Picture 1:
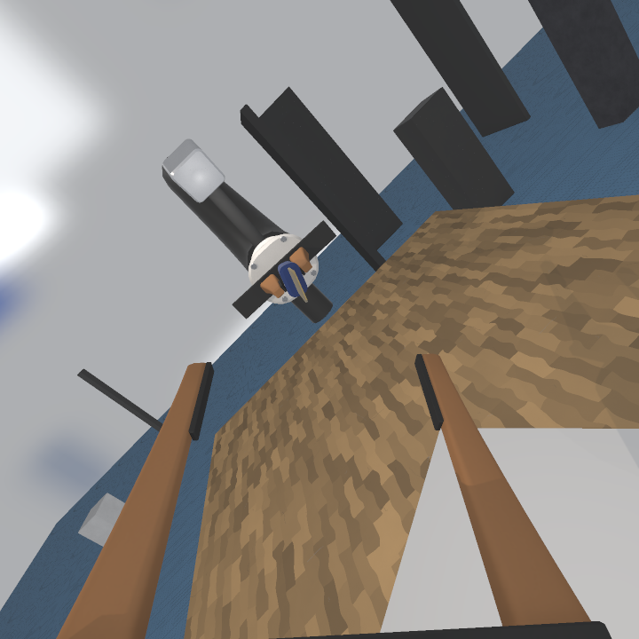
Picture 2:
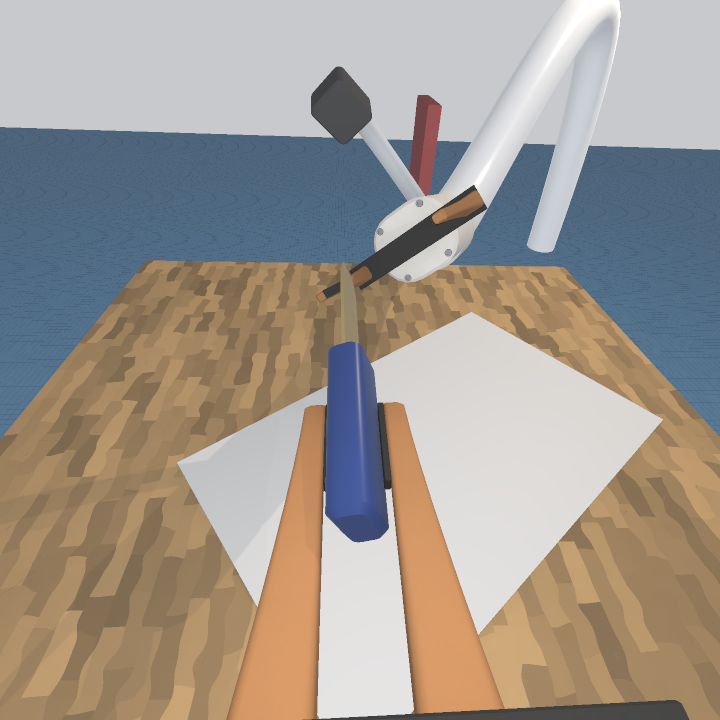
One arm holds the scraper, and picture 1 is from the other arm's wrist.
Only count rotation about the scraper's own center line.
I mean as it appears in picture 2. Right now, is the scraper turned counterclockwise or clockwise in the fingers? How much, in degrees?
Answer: 18.6° counterclockwise
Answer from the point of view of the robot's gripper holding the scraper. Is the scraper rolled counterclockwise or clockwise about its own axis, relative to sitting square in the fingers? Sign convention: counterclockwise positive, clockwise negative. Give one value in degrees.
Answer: 18.6
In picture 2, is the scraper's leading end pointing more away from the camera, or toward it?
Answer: away
